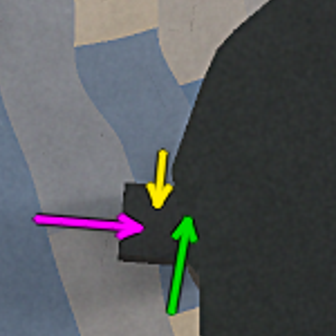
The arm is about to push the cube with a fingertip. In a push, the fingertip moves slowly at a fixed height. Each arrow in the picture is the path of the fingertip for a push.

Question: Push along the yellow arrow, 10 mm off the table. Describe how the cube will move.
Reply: It slides along with almost no turn.

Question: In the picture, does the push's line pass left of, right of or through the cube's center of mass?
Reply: Through it

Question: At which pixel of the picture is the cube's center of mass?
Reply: (156, 225)

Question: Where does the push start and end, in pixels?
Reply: From (163, 153) to (157, 204)
